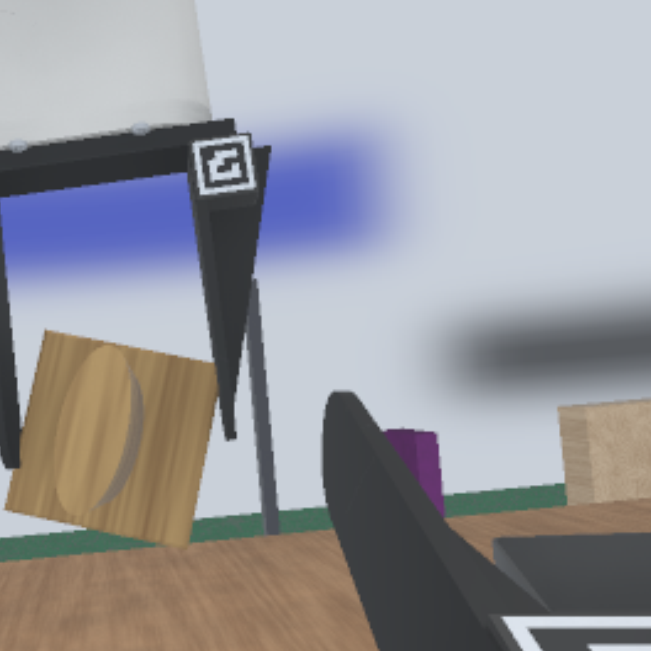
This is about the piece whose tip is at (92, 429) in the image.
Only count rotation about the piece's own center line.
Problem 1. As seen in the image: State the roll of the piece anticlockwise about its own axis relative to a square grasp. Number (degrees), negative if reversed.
-19
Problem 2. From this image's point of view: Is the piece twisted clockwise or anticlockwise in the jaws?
Clockwise
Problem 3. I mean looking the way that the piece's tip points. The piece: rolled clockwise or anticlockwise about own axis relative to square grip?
Anticlockwise
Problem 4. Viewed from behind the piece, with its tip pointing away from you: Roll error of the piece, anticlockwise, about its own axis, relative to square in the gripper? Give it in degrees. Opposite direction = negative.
19
